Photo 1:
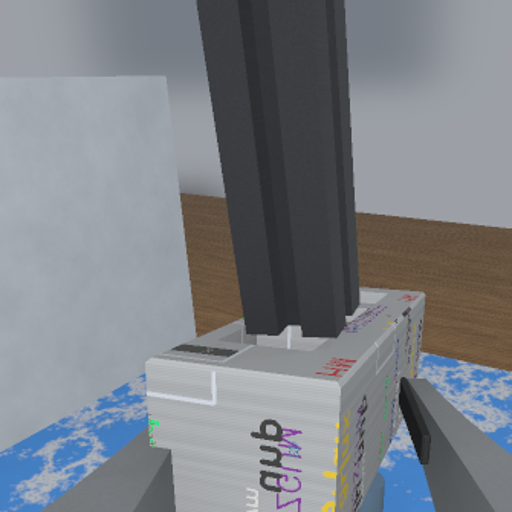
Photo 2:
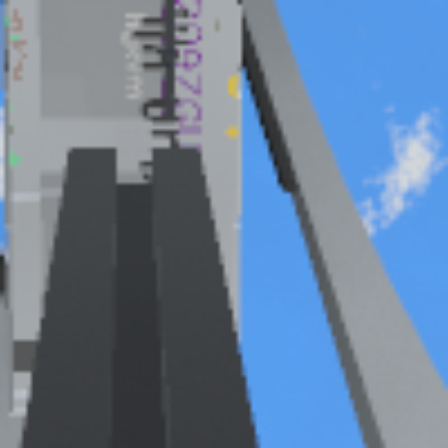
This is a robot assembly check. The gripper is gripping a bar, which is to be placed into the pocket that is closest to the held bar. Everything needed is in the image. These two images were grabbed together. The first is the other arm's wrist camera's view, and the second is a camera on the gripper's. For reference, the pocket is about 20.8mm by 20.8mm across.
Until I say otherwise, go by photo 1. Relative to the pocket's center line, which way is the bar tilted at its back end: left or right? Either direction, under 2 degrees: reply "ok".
left
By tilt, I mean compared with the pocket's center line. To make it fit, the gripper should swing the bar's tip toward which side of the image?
Left
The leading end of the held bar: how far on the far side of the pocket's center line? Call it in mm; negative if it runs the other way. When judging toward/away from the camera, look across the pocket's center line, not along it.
3
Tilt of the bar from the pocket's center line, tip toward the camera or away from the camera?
away
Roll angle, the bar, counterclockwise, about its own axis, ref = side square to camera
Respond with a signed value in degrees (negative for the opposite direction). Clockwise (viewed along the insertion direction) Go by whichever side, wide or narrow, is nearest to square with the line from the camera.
-21
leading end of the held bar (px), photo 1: (305, 318)
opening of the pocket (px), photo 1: (281, 334)
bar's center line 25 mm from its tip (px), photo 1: (294, 202)
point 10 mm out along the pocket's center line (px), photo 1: (282, 289)
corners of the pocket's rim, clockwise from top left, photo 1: (216, 340), (256, 321), (340, 329), (312, 351)
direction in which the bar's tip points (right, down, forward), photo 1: [0.09, 0.89, 0.45]
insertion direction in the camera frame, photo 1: [-0.03, 0.95, 0.30]
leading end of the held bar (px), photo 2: (134, 212)
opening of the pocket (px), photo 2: (108, 239)
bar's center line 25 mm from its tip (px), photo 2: (134, 255)
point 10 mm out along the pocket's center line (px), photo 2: (111, 244)
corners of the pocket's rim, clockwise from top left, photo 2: (40, 173), (174, 172), (174, 305), (42, 306)
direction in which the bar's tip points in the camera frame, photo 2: [-0.01, -0.36, 0.93]
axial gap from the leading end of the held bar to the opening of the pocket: 3 mm
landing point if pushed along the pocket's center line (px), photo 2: (132, 211)
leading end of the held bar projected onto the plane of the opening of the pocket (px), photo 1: (305, 332)
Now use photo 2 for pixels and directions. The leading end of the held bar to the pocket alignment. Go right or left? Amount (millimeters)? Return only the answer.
4 mm left
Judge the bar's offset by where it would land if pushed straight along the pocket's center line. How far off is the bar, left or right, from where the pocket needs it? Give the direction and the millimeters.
4 mm right
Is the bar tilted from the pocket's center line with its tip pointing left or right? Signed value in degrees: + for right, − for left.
3
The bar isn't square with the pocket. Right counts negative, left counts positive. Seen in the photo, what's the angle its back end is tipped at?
3°
